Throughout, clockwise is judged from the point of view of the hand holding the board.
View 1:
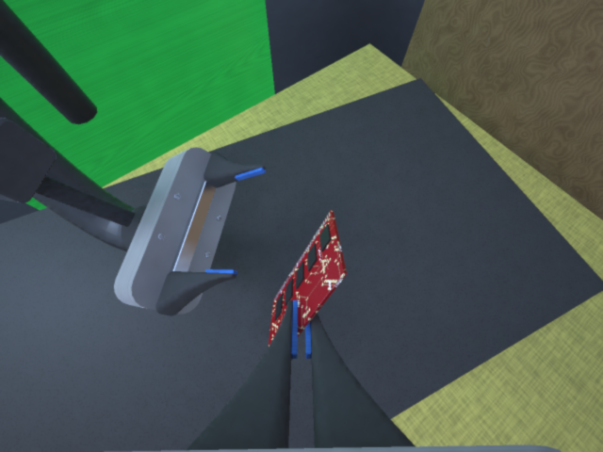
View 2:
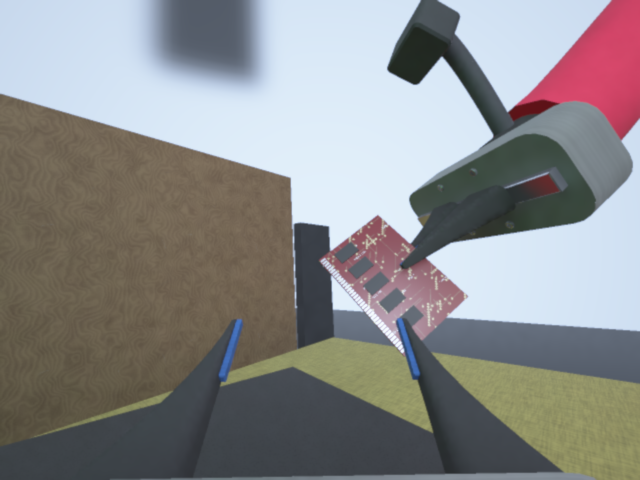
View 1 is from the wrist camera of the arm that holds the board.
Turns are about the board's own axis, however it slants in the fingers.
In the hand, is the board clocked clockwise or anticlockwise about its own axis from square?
Clockwise
